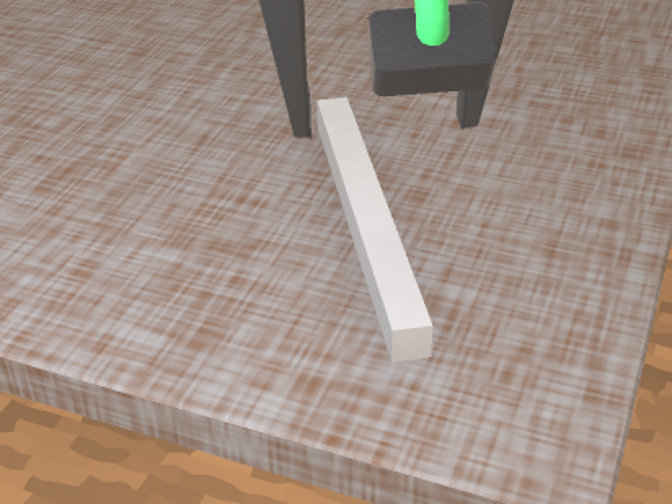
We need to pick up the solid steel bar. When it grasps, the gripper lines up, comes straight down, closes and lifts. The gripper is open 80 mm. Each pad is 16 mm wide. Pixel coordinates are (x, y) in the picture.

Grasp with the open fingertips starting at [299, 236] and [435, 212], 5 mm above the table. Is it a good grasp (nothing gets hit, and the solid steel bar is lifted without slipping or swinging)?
Yes.
